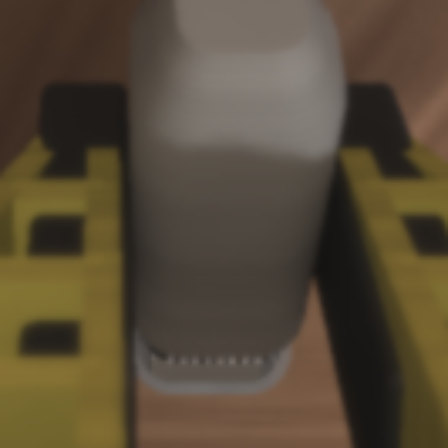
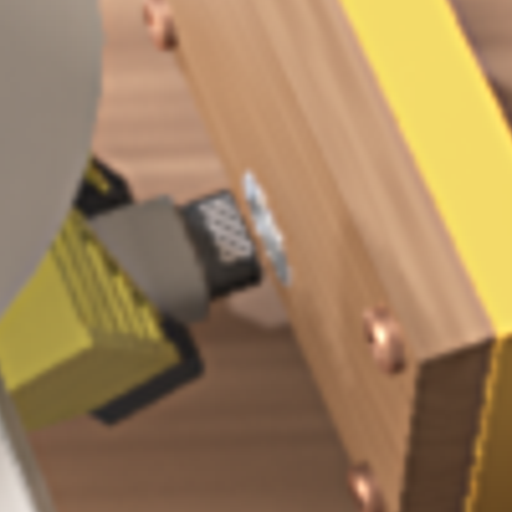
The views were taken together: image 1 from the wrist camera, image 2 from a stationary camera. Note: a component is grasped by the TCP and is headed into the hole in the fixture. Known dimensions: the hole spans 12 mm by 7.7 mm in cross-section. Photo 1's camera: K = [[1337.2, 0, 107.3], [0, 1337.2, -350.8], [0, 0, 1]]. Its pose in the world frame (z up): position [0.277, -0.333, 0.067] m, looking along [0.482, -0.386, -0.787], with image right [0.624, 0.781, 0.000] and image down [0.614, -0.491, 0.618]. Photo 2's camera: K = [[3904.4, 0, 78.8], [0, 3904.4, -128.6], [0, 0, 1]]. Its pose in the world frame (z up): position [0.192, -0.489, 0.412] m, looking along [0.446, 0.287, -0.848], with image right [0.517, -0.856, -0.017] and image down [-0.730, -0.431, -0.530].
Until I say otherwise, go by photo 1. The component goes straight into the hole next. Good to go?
Yes. It's lined up and straight, so guide it straight in.
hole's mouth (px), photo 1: (207, 334)
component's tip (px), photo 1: (210, 319)
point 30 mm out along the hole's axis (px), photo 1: (227, 131)
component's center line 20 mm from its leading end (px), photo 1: (223, 188)
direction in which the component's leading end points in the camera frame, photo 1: [0.00, 0.79, 0.62]
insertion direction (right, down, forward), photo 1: [0.00, 0.79, 0.62]
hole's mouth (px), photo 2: (267, 230)
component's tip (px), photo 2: (245, 236)
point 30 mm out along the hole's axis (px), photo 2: (18, 315)
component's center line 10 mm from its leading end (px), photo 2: (162, 264)
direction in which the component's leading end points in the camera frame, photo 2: [0.94, -0.30, 0.17]
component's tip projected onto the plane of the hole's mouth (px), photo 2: (266, 229)
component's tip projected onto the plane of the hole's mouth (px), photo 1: (209, 334)
